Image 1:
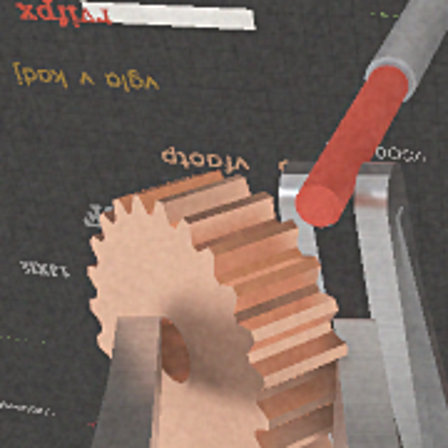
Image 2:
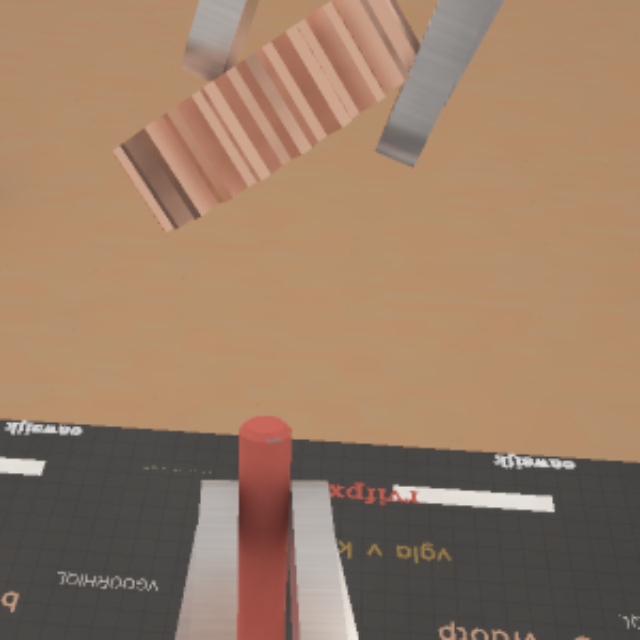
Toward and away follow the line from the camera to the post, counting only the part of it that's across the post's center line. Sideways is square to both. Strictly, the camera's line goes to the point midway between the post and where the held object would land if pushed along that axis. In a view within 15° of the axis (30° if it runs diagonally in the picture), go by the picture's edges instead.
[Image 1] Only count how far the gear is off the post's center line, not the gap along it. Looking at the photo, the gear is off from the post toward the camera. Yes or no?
Yes
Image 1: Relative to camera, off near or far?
Near
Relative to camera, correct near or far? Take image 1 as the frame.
Far
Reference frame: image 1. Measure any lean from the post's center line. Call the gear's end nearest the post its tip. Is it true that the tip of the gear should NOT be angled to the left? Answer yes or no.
no
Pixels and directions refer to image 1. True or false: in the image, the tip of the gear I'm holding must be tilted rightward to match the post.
False
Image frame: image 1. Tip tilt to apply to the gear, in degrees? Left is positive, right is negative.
+33°
